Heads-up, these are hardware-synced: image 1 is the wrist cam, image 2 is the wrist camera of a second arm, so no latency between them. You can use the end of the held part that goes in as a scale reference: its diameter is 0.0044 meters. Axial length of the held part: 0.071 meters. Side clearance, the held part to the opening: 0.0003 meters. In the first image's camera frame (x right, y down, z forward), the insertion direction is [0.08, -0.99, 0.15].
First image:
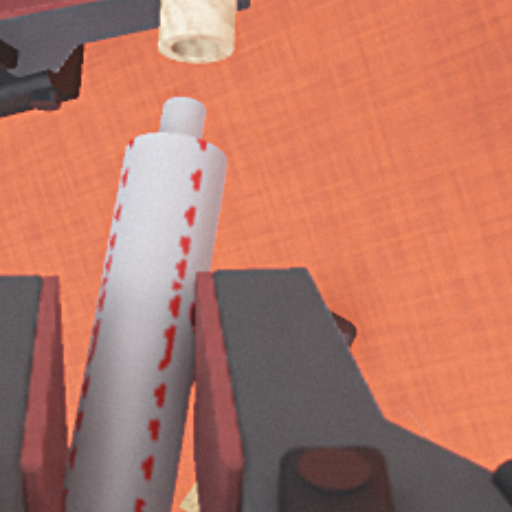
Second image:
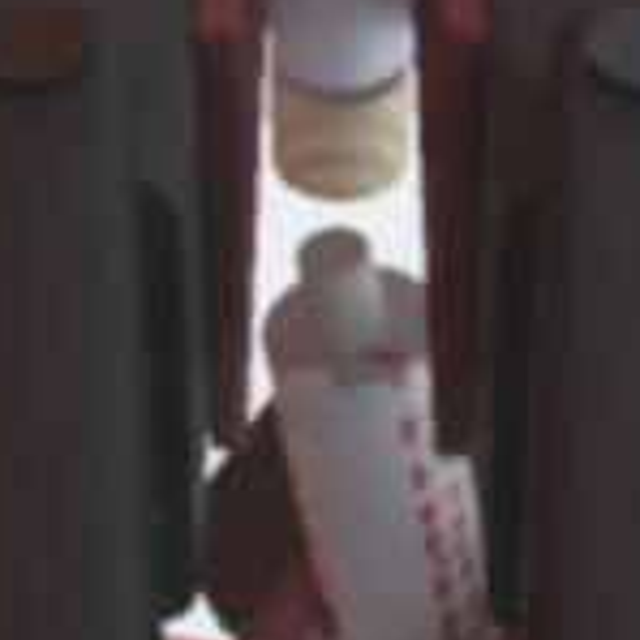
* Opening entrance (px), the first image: (195, 48)
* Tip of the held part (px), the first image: (185, 107)
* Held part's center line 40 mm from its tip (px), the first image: (117, 494)
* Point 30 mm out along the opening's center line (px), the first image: (177, 340)
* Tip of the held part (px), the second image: (332, 250)
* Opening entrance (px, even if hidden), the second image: (339, 156)
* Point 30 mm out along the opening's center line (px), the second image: (340, 533)
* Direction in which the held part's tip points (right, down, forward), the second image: [-0.21, -0.86, -0.46]
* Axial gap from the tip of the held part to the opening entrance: 5.9 mm
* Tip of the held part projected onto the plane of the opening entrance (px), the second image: (332, 168)
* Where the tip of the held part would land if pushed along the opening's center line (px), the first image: (188, 51)
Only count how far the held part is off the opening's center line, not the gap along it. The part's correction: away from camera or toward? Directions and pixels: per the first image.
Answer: Toward the camera.
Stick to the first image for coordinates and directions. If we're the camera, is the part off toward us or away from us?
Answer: away from us
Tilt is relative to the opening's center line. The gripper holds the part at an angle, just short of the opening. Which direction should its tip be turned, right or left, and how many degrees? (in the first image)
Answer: Left, 6 degrees
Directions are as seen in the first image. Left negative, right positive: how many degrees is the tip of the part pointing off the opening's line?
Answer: 6°
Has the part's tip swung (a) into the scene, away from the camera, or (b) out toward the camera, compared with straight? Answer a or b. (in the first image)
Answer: a
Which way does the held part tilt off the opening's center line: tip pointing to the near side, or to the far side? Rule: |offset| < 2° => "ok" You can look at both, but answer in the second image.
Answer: ok
